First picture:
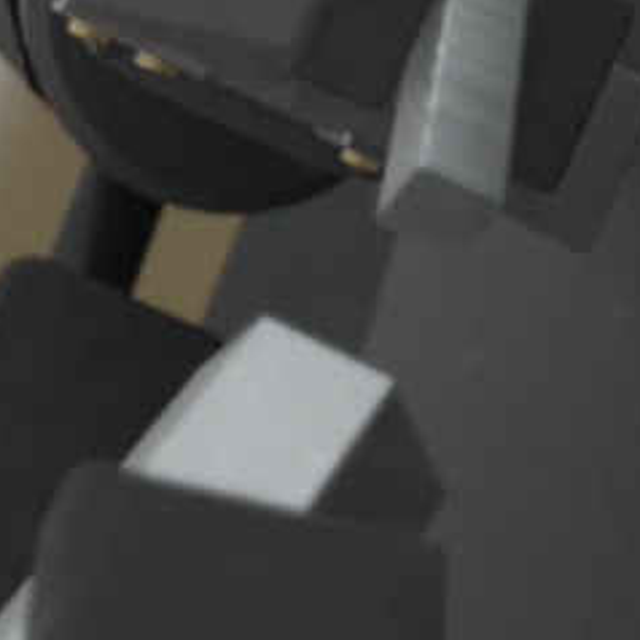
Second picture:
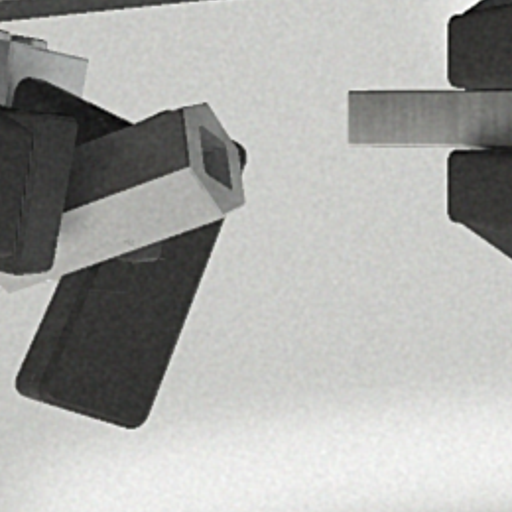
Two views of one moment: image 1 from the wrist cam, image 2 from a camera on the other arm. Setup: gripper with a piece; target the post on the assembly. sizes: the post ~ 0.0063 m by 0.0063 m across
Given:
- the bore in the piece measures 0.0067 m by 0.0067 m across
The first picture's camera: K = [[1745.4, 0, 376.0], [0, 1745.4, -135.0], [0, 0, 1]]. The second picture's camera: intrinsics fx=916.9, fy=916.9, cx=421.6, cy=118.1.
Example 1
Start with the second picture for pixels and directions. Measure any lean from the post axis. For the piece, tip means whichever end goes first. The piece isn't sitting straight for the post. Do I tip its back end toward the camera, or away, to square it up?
Away
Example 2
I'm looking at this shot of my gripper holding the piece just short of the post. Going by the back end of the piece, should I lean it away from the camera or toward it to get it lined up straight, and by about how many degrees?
Away from the camera, 6.4°
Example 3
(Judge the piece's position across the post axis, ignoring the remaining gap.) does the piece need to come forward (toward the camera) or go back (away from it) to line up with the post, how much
back, 0.6 mm
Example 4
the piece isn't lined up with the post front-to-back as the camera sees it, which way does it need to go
back, away from the camera
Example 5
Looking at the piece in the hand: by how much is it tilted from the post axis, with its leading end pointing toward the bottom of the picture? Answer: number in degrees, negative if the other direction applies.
-19.7
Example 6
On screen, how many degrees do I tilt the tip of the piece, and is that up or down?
19.7°, down
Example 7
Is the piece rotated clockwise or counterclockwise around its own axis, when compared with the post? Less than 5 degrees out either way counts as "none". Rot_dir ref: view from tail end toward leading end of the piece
Counterclockwise
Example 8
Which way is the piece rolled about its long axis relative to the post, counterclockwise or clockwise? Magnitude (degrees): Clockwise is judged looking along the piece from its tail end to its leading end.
Counterclockwise, 23.2 degrees
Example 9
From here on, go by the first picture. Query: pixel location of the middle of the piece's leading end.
(322,426)
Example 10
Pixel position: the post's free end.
(439,213)
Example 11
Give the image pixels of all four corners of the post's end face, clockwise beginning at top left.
(419,163), (507,205), (459,261), (373,221)
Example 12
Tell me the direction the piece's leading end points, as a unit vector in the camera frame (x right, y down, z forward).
[0.48, -0.47, 0.74]
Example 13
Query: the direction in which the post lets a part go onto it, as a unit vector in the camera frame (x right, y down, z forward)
[0.14, -0.58, 0.80]
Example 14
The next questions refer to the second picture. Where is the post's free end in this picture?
(358,118)
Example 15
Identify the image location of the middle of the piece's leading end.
(215,157)
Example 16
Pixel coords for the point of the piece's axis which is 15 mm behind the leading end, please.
(107,197)
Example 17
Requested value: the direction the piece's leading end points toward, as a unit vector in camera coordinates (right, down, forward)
[0.93, -0.33, -0.17]
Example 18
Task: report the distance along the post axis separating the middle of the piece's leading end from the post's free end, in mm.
18.1 mm
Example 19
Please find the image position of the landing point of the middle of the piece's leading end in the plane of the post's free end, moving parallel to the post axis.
(355,159)
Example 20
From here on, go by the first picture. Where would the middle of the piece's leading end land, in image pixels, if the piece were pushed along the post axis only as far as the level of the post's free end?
(370,190)
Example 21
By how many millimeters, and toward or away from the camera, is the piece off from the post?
0.9 mm toward the camera.
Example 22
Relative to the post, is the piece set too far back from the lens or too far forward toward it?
Too far forward toward the lens, 0.9 mm.
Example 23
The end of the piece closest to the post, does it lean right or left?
It leans right.
